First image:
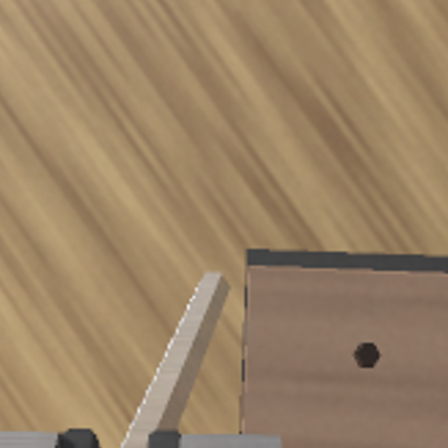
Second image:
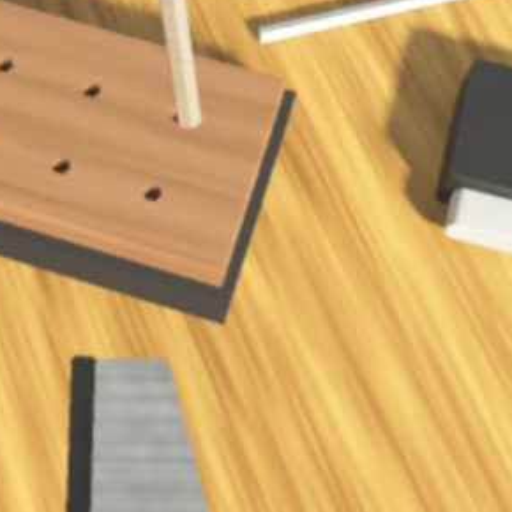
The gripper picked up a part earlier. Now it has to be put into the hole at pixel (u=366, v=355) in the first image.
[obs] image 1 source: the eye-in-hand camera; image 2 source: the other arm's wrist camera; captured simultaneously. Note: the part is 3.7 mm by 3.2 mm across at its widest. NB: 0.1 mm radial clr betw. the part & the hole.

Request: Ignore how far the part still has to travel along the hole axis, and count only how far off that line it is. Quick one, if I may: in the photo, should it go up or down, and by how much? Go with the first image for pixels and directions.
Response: Down, 8.7 mm
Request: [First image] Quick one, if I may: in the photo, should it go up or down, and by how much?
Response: Down, 8.7 mm
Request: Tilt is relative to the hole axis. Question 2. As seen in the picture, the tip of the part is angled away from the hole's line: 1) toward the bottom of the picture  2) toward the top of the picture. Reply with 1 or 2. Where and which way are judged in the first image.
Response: 2
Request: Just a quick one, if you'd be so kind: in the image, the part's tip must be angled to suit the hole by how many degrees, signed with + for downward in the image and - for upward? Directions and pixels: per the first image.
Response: +13.9°
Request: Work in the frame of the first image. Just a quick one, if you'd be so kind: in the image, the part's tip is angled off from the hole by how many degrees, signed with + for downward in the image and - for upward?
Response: -13.9°
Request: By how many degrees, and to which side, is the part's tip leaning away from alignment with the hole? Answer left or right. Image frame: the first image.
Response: 13.5 degrees, left
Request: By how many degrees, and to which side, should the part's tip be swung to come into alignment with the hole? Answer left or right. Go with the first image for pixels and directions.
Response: 13.5 degrees, right
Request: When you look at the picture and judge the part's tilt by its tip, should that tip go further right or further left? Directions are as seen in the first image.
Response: The tip should go further right.
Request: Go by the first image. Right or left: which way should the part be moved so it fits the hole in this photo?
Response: right
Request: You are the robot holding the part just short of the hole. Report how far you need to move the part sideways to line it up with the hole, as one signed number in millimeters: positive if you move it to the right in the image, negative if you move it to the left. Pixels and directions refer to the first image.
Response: +7.0 mm
